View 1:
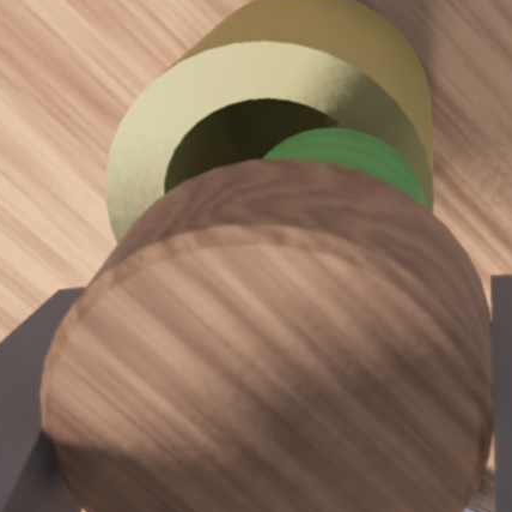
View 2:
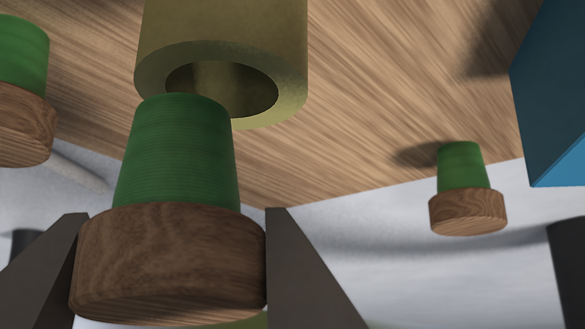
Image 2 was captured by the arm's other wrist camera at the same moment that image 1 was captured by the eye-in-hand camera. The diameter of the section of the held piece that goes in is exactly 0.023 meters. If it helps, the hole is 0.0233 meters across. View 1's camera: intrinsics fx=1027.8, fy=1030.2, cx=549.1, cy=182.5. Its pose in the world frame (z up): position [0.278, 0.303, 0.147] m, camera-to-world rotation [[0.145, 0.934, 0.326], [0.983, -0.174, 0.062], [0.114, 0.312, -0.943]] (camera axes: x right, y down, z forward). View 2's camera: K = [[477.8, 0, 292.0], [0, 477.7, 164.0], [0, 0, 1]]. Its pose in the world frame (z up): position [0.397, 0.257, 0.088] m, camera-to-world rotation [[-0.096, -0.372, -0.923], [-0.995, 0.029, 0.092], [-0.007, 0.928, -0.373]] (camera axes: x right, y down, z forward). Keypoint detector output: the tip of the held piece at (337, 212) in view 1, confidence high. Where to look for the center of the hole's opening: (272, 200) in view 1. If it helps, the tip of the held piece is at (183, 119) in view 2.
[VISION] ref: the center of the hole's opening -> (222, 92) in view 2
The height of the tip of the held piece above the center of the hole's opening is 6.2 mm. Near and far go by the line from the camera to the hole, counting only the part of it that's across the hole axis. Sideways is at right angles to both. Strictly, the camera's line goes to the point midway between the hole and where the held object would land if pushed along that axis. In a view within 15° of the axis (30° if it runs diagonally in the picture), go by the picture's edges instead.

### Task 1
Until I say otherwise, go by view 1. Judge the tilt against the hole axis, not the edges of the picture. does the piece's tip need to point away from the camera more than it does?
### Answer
yes
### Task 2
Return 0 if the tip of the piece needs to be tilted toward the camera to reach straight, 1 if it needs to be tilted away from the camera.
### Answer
1
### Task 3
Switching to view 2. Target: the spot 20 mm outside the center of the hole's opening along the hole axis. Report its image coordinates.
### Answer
(216, 183)
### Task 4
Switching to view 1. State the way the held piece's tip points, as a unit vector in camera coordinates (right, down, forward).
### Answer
[-0.06, -0.39, 0.92]
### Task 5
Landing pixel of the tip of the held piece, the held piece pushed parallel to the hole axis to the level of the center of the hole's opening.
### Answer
(341, 193)
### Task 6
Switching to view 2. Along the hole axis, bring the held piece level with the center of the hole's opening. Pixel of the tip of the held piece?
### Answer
(186, 92)
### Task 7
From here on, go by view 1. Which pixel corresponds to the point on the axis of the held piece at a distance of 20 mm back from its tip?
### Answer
(308, 307)
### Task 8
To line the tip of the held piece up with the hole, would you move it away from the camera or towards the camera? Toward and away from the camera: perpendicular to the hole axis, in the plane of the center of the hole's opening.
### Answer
away
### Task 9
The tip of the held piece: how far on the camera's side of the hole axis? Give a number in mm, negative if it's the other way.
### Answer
3.2
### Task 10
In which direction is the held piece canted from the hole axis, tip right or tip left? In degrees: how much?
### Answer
1° right
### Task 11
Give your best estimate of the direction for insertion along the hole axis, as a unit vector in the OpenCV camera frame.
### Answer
[-0.11, -0.31, 0.94]
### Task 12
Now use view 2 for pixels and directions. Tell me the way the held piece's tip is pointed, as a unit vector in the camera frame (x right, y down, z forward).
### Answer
[-0.05, -0.89, 0.44]
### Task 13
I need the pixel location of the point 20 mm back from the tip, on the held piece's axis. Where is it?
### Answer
(178, 211)
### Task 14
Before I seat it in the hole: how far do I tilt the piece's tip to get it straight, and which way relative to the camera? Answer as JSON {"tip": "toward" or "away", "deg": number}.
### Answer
{"tip": "toward", "deg": 5}
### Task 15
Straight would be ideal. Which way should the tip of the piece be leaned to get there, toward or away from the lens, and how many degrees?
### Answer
Toward the lens, 5°
